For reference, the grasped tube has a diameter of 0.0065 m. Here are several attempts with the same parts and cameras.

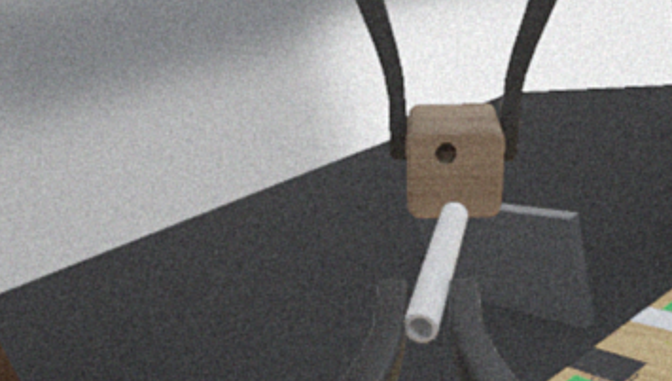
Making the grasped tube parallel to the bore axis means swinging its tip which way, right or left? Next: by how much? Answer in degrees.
left, 10°
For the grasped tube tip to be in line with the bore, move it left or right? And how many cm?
0.0 cm
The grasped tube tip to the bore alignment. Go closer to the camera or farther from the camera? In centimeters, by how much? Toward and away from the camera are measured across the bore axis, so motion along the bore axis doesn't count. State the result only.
farther, 0.2 cm
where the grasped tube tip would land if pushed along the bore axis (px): (446, 146)
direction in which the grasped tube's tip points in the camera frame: [0.16, -0.49, 0.85]

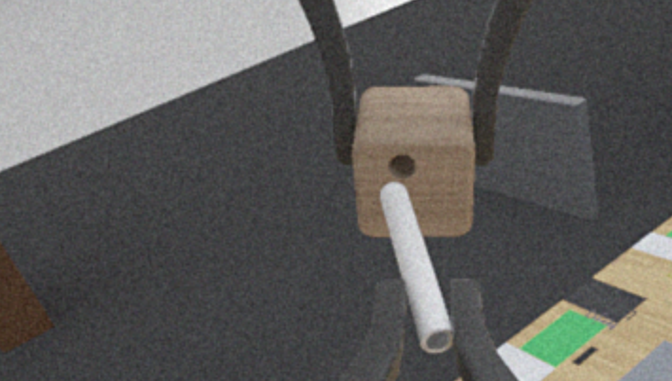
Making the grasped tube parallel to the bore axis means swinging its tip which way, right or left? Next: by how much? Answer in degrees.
right, 11°
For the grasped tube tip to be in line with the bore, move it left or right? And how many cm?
right, 0.2 cm
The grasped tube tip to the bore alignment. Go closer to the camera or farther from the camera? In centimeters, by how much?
closer, 0.1 cm
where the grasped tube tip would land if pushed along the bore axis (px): (394, 170)
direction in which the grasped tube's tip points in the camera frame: [-0.20, -0.63, 0.75]
